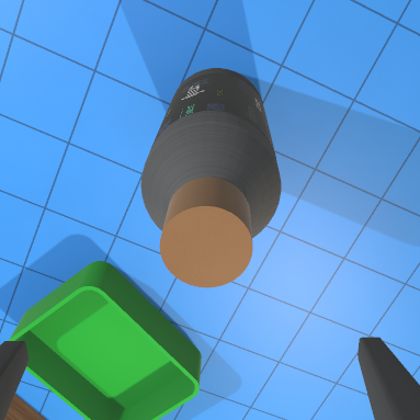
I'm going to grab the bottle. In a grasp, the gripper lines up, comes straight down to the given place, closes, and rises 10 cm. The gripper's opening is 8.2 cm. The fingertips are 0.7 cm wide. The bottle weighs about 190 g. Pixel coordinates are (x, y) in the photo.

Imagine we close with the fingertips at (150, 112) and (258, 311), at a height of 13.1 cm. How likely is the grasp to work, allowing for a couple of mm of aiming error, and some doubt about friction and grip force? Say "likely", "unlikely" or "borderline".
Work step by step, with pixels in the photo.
Way in: clear.
The fingers overlap it by 2.0 cm from their tips.
Width at the pads: 2.7 cm
Once gripped, the pads press on it head-on.
Weight: about 190 g
Center of mass: (214, 152), 0.1 cm horizontally from the middle of where it's gripped
The pads can hold that.
Answer: likely
